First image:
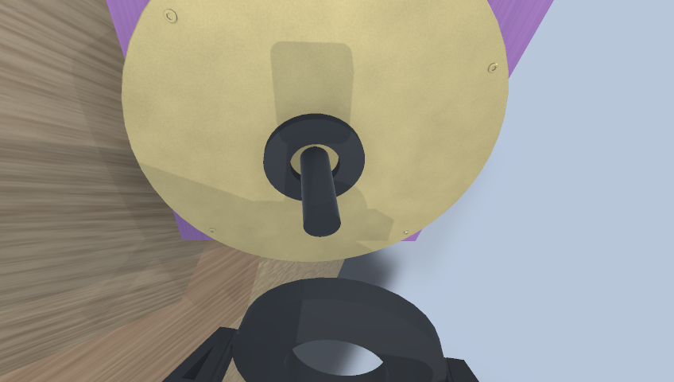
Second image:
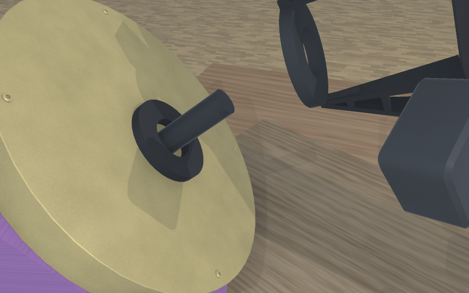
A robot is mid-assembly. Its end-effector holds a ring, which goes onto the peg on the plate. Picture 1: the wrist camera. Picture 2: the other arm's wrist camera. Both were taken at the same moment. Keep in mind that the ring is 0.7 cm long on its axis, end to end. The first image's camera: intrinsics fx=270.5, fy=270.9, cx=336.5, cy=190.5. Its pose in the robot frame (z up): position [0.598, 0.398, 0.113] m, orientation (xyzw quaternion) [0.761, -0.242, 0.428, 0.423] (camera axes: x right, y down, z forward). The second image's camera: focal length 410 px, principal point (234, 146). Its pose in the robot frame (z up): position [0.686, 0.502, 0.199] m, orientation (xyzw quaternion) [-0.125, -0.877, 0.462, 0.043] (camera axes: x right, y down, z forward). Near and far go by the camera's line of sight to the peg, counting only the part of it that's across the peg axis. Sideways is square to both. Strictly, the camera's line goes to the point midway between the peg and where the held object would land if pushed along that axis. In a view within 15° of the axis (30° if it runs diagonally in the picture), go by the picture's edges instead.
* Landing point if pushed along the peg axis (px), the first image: (322, 216)
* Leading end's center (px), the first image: (337, 348)
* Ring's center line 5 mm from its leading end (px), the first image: (336, 365)
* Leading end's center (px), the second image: (299, 55)
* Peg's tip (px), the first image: (322, 225)
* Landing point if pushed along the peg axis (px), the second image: (225, 106)
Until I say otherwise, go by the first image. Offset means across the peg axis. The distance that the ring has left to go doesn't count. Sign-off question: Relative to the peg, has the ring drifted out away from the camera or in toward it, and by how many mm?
In toward the camera, 5.8 mm
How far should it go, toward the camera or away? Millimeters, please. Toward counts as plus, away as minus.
-5.8 mm
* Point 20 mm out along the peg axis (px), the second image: (251, 83)
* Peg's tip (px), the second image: (225, 101)
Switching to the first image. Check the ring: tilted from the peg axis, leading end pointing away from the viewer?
Yes
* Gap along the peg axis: 53.2 mm
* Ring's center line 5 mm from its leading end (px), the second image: (308, 53)
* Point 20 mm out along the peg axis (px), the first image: (326, 262)
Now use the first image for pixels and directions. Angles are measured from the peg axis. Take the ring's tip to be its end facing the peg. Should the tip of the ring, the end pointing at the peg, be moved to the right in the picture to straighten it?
No
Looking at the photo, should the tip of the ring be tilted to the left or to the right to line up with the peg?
To the left.
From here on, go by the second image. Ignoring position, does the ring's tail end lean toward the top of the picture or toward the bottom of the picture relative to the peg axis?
Down
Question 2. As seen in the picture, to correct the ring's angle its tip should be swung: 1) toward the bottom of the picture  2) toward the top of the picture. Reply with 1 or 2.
1
